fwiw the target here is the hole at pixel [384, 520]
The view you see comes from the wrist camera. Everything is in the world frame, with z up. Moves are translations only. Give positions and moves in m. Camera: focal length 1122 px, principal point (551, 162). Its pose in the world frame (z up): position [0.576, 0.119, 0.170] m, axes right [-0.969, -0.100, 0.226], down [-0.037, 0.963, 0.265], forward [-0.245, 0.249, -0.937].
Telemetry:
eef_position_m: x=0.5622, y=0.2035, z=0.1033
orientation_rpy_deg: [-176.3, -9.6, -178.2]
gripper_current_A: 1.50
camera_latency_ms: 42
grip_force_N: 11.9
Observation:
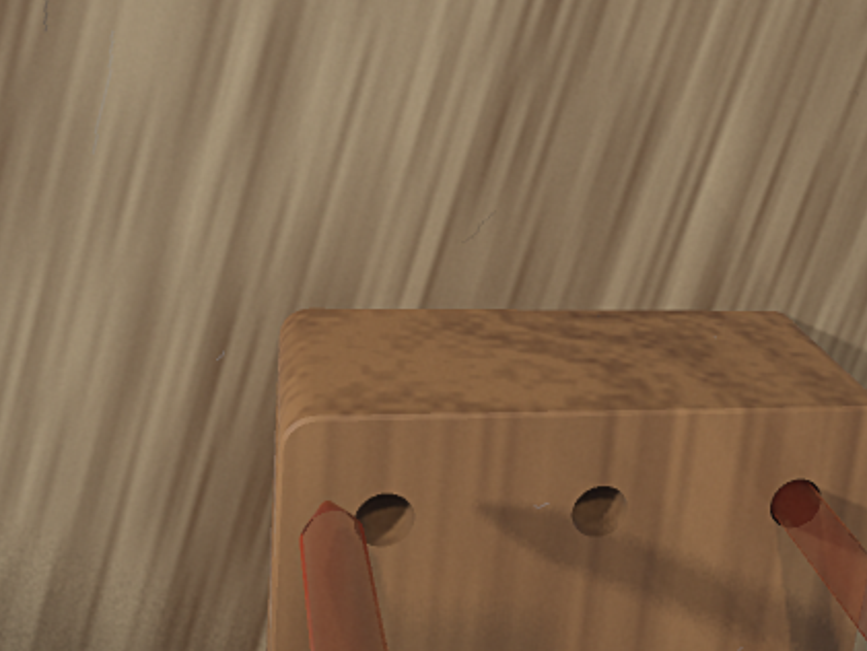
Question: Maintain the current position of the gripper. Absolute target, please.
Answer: x=0.5622, y=0.2035, z=0.1033
